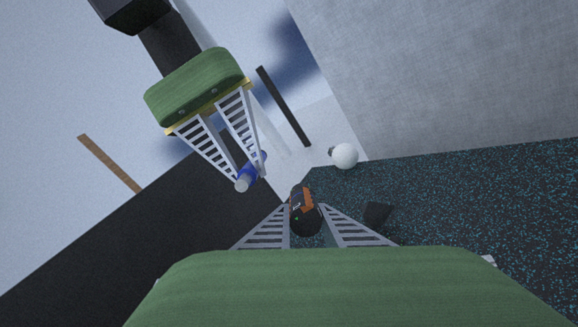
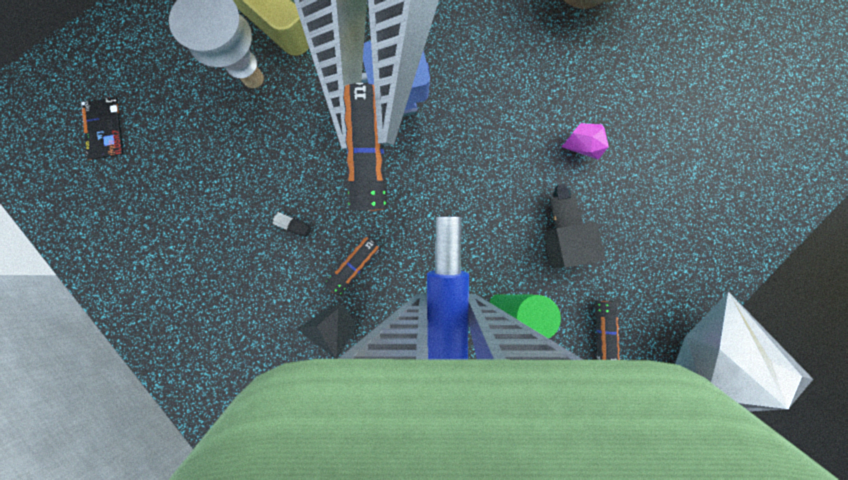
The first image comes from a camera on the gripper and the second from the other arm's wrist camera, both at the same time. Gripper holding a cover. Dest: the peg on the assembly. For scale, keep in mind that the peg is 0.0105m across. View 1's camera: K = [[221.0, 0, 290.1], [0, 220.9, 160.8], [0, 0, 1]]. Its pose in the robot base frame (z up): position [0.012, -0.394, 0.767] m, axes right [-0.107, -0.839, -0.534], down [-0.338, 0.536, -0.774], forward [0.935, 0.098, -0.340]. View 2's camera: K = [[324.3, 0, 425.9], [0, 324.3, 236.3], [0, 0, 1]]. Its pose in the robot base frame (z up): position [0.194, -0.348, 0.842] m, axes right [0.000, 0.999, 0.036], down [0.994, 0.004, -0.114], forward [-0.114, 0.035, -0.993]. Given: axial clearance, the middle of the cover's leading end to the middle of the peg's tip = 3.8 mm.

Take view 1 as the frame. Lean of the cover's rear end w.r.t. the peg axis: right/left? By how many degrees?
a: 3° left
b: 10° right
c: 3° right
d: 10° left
a
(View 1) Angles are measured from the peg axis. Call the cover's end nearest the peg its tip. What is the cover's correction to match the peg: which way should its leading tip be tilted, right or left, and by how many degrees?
Left, 3 degrees
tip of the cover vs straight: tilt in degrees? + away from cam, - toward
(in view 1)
+5°
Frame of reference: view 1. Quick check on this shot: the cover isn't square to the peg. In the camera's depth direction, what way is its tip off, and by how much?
Away from the camera, 5°
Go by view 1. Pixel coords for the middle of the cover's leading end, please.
(302,194)
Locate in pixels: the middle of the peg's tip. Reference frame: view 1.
(241,185)
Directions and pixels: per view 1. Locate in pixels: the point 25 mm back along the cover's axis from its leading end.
(303,204)
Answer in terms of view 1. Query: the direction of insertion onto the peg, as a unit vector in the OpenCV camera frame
[-0.02, -0.20, 0.98]
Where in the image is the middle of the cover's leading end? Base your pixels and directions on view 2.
(368,209)
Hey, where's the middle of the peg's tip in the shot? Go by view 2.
(448,216)
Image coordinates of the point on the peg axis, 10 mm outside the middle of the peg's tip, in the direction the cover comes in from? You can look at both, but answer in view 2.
(448,191)
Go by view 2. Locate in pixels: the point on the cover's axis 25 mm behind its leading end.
(366,157)
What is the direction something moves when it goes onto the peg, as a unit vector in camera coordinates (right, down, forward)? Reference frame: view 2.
[-0.01, 1.00, 0.05]
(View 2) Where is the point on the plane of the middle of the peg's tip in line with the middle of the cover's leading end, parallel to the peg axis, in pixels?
(368,216)
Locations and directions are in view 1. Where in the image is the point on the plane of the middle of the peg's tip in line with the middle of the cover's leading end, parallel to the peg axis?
(301,193)
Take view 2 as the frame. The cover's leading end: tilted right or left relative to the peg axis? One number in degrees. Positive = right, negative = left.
2
